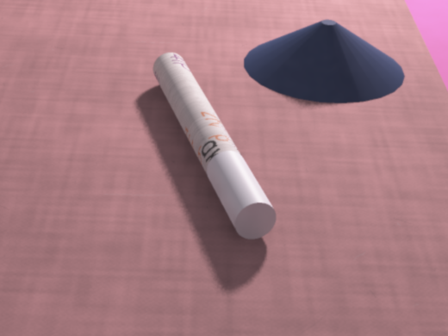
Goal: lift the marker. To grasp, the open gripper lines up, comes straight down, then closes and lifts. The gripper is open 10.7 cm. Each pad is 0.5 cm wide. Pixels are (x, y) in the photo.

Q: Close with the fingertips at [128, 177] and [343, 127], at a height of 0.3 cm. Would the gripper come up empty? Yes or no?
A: No
